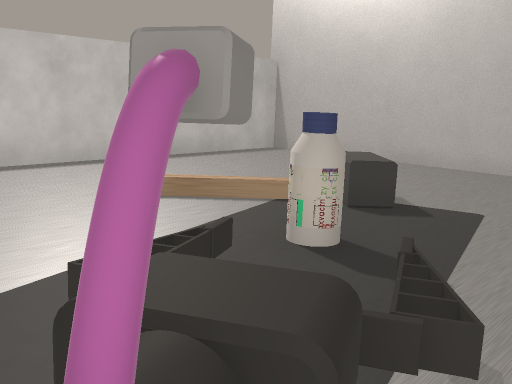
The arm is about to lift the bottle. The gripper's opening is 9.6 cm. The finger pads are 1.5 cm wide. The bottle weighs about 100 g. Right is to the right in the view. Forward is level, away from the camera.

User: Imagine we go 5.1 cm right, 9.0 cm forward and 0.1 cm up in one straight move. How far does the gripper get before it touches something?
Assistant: All the way
